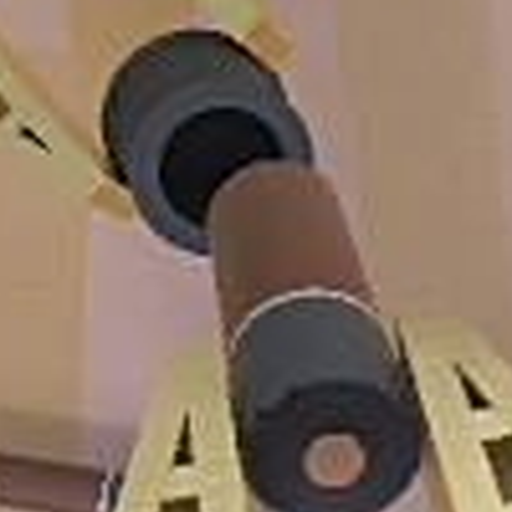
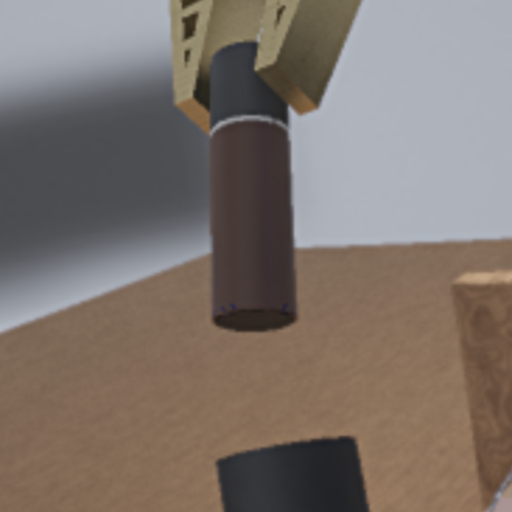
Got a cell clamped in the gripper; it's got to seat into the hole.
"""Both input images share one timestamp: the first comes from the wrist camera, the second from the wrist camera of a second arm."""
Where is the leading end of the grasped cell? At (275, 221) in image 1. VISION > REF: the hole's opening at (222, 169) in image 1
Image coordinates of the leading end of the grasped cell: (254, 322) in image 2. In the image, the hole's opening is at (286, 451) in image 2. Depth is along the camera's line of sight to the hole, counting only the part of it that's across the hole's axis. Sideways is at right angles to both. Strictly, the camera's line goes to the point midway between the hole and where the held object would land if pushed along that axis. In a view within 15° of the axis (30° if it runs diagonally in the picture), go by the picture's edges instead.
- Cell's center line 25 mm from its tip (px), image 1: (299, 321)
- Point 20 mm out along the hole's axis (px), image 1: (248, 214)
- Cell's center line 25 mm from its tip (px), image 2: (251, 182)
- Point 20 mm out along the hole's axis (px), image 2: (265, 329)
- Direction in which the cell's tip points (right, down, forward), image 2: [0.04, 0.90, -0.42]
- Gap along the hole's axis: 22.1 mm
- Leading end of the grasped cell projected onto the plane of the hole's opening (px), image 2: (276, 454)
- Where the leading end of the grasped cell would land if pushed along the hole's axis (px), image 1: (243, 170)
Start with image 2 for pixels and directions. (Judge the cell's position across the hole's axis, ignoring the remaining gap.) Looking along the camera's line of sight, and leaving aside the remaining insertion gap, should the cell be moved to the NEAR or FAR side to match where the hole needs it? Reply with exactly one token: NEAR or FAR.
NEAR
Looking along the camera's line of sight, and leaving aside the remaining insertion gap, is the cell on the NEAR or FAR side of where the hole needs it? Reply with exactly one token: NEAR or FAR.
FAR
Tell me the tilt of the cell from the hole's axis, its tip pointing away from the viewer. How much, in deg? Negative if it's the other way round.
-1
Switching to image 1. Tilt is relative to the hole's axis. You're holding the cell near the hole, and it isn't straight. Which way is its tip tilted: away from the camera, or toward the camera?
toward
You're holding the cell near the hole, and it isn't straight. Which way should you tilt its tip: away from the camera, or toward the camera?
away
